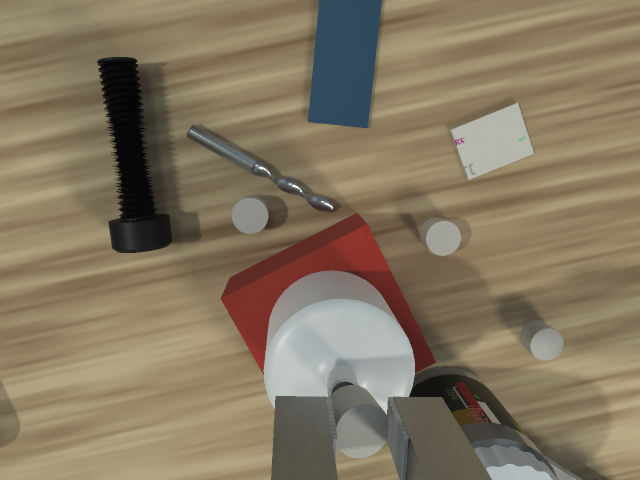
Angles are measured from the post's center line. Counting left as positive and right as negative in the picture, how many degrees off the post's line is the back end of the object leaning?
-11°
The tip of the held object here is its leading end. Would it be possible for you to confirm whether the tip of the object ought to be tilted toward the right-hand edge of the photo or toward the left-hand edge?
It ought to be tilted toward the right-hand edge.
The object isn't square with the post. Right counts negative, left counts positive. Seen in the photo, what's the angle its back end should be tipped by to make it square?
11°
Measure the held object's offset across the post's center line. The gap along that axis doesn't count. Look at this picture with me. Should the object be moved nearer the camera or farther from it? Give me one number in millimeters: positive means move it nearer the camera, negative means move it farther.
+1.1 mm
